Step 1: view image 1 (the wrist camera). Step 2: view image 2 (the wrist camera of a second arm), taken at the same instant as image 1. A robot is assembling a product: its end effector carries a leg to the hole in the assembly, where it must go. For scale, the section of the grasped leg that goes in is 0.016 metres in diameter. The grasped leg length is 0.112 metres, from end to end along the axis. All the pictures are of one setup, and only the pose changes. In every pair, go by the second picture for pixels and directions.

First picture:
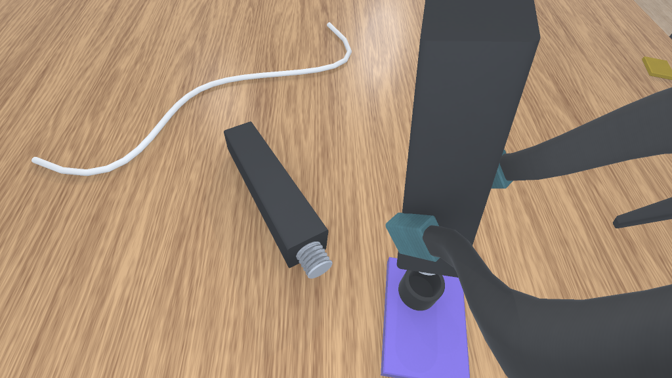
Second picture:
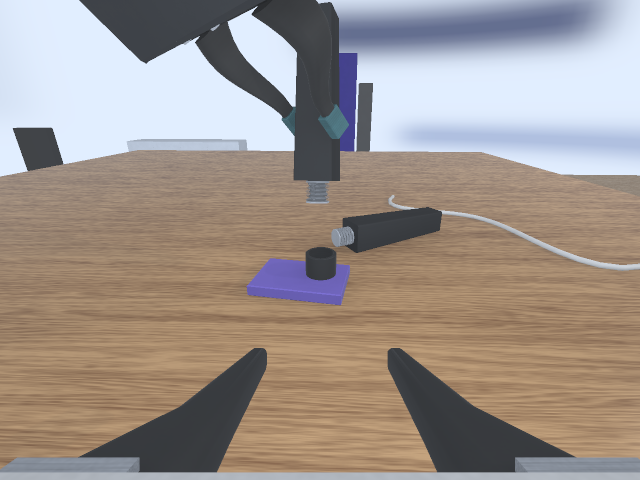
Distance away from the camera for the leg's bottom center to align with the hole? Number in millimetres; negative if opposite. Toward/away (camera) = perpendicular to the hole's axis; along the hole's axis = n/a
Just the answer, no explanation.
-8.4

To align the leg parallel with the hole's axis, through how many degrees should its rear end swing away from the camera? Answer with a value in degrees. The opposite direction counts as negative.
-11

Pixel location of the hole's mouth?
(320, 252)

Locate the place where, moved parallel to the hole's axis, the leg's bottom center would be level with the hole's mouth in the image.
(317, 247)

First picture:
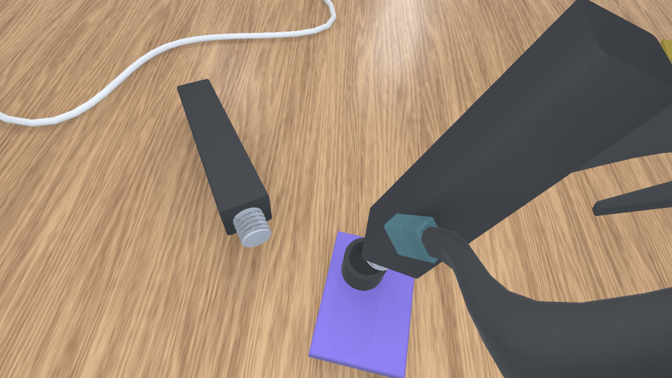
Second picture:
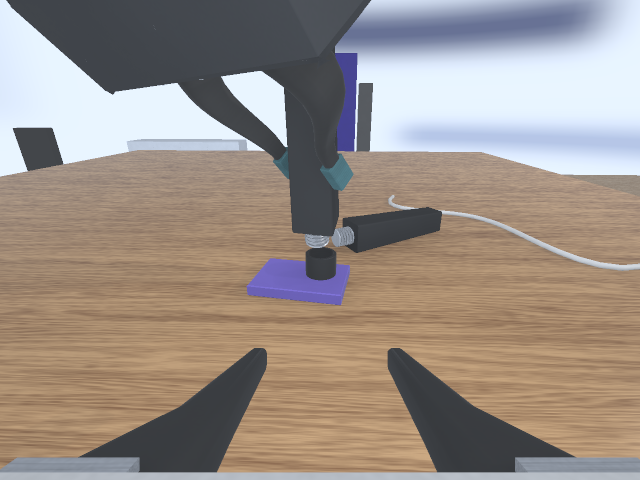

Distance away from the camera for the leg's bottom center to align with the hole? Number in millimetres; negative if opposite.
3.7

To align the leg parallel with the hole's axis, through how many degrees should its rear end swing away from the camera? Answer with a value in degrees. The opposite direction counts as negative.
15

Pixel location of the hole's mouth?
(320, 252)

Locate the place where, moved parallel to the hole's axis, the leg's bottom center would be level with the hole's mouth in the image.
(317, 255)

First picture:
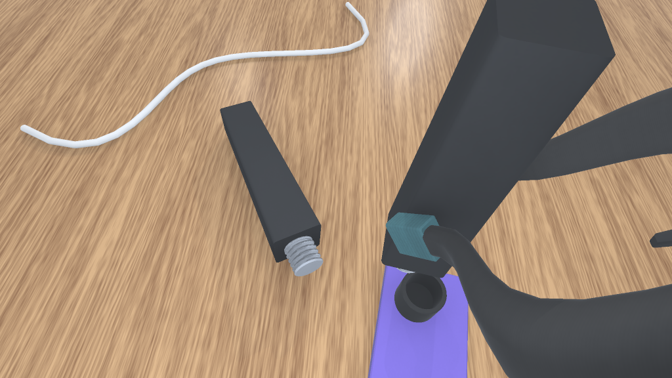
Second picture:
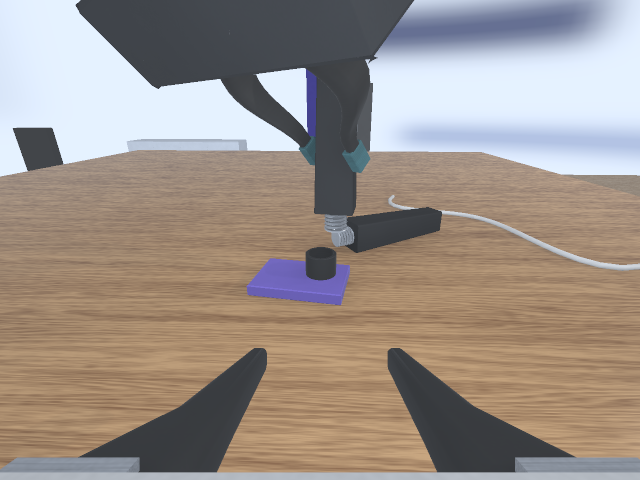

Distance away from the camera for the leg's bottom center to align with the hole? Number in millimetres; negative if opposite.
-10.3

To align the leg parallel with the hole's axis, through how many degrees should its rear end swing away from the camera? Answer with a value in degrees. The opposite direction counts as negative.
0

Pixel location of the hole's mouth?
(320, 252)

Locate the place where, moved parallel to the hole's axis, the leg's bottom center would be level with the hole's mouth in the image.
(335, 246)

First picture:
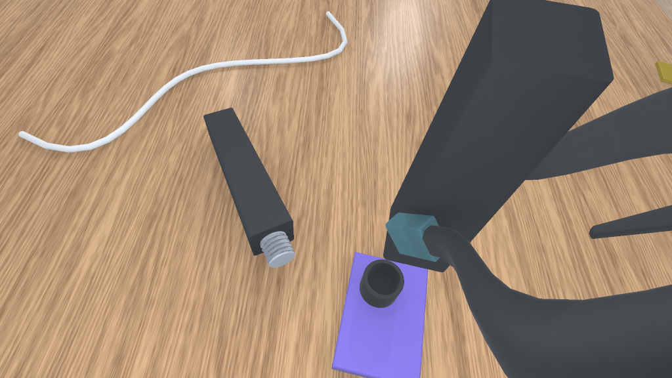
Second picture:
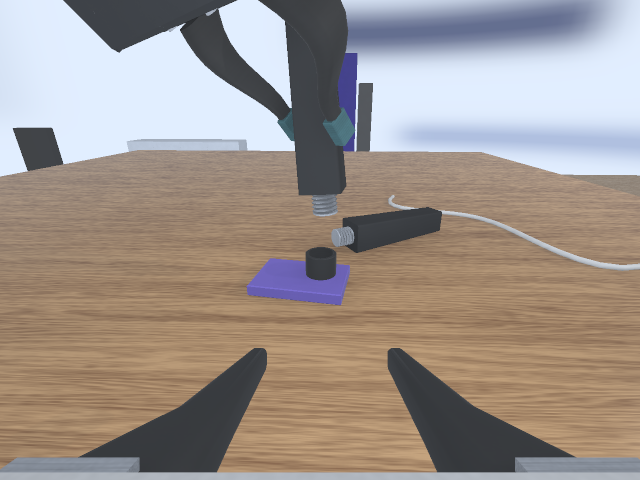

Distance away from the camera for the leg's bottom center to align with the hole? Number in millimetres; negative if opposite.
6.1

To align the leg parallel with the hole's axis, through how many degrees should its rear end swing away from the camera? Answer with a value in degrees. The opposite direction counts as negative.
-2

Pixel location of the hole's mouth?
(320, 252)

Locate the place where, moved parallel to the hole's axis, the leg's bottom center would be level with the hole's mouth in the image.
(325, 256)

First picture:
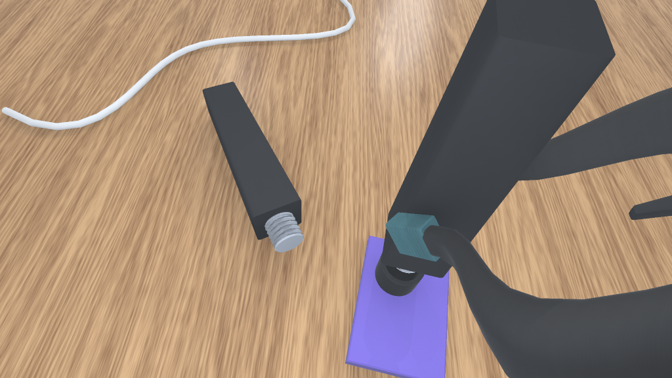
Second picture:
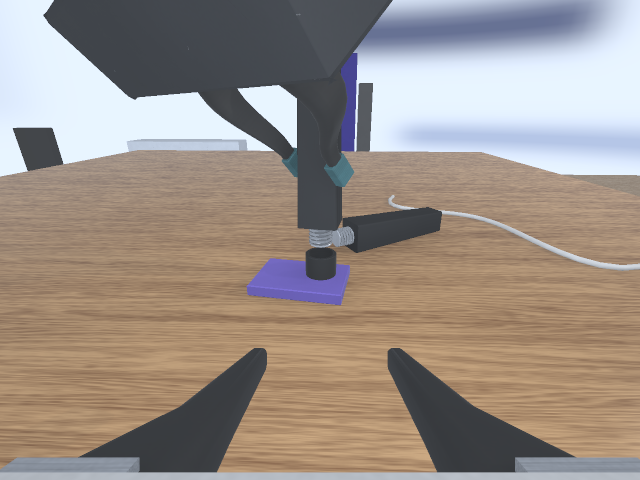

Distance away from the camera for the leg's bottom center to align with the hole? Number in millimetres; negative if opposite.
0.0

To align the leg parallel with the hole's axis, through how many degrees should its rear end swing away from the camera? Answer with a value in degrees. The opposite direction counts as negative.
0

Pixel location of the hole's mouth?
(320, 252)

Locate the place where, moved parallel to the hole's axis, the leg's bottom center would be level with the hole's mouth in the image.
(320, 252)

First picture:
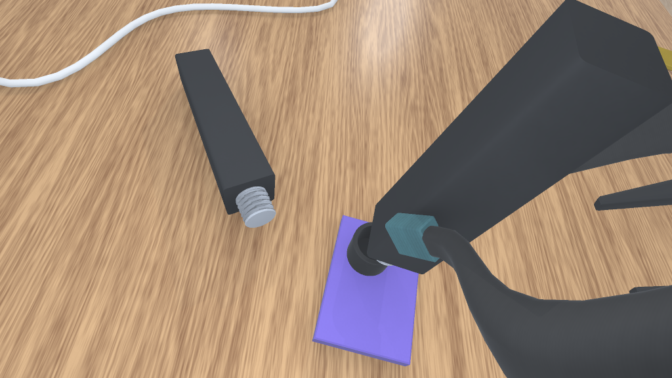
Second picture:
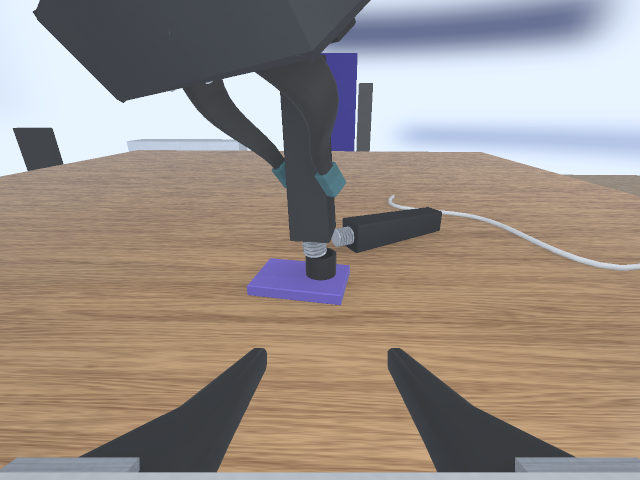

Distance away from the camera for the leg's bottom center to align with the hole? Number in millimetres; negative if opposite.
3.9

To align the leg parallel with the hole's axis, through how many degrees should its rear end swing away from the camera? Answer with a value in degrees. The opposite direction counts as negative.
6

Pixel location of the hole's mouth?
(320, 252)

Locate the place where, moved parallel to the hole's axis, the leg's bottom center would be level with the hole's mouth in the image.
(315, 255)
